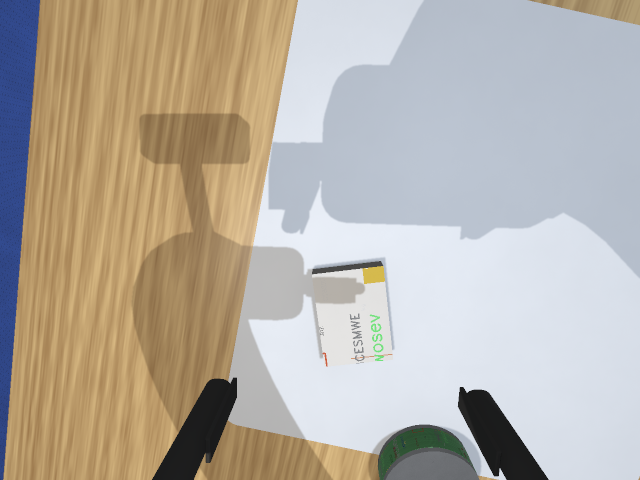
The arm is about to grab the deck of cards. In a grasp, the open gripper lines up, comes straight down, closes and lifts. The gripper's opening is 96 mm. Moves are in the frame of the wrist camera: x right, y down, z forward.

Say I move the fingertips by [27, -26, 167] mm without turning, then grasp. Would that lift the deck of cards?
Yes

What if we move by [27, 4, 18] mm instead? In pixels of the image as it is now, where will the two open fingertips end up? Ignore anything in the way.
[301, 382] and [502, 390]

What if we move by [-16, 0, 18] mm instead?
[211, 372] and [410, 381]

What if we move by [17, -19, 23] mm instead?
[280, 330] and [475, 338]

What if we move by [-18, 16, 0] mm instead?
[195, 423] and [416, 433]

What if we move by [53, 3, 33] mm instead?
[351, 368] and [537, 376]

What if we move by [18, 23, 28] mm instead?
[284, 411] and [475, 419]

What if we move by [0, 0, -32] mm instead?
[218, 420] and [490, 433]

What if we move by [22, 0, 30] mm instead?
[293, 365] and [481, 372]
